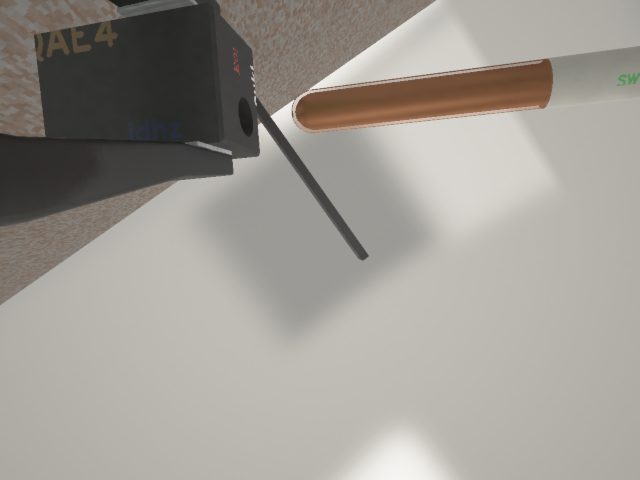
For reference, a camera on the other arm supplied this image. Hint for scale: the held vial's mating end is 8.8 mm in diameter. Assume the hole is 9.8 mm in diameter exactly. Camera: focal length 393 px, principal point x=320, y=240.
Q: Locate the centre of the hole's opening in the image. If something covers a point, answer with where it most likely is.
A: x=246, y=117

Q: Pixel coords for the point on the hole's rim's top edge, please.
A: x=242, y=96

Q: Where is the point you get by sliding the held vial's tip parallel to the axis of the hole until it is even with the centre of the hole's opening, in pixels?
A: x=222, y=122

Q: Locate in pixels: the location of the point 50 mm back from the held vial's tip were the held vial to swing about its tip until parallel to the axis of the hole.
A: x=551, y=83

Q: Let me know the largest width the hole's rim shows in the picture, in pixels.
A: 40 px

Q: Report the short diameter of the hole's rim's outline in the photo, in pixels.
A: 13 px

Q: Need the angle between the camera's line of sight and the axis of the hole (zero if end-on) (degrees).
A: 70 degrees

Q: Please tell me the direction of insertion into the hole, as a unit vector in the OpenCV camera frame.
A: [-0.98, 0.05, 0.19]

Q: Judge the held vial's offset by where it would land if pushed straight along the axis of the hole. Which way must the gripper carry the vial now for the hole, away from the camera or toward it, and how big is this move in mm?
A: Away from the camera, 15.3 mm.

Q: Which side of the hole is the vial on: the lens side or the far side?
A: the lens side

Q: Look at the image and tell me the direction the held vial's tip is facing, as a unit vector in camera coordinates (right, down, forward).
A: [-0.98, 0.05, 0.19]

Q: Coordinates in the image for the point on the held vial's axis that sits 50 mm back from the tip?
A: x=551, y=83
